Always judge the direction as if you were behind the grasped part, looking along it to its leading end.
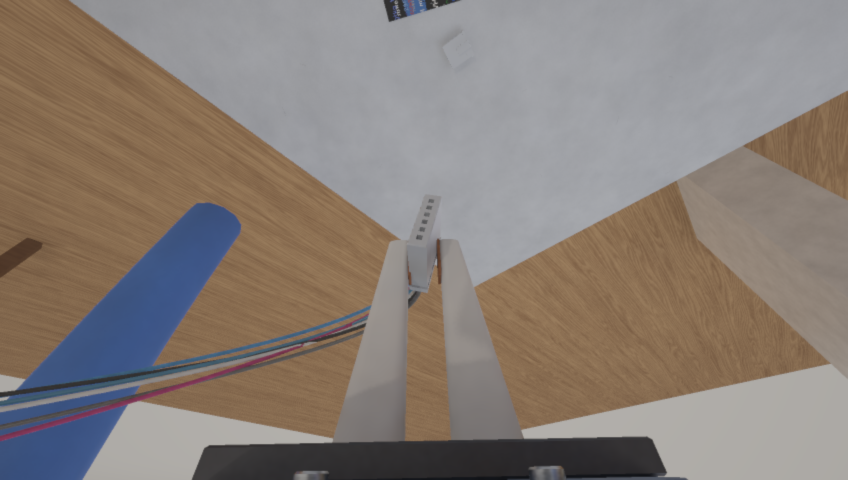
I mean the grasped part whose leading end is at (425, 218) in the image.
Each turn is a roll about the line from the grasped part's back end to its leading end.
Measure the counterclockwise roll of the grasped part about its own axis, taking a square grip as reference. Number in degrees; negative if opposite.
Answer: 14
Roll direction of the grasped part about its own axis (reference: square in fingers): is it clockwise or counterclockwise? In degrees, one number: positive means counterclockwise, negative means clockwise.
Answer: 14
